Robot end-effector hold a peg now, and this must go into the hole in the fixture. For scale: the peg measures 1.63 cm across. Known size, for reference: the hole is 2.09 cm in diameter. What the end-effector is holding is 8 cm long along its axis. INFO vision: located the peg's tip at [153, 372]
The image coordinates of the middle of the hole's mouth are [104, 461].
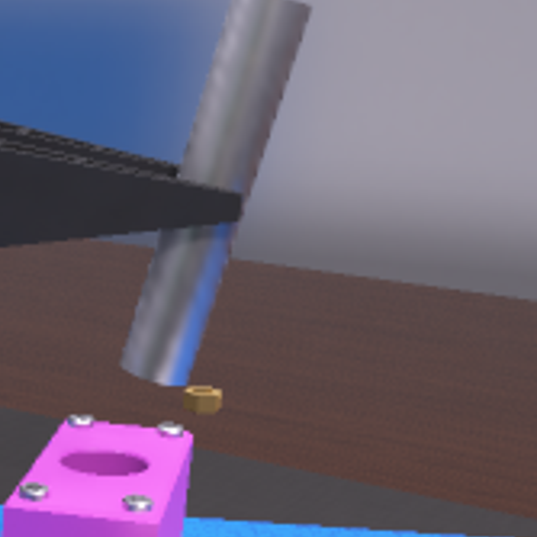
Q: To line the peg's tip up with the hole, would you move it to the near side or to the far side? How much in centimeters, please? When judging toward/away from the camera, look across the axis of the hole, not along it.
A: Hard to tell from this view: probably between 0.6 cm to the near side and 0.5 cm to the far side. I'd look again from closer, or from another side.
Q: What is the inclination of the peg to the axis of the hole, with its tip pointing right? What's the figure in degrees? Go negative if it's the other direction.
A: -12
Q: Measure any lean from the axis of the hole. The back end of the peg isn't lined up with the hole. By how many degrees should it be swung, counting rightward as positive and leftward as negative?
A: -12°
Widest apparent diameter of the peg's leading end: 70 px
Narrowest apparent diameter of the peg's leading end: 17 px
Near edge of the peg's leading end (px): [153, 381]
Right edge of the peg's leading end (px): [187, 382]
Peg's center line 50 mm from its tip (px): [225, 147]
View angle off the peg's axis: 76 degrees
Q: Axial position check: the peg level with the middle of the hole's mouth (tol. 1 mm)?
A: No
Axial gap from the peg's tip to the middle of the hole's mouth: 2.1 cm
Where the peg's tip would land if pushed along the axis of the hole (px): [145, 461]
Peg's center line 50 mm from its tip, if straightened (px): [176, 138]
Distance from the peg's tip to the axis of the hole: 1.0 cm
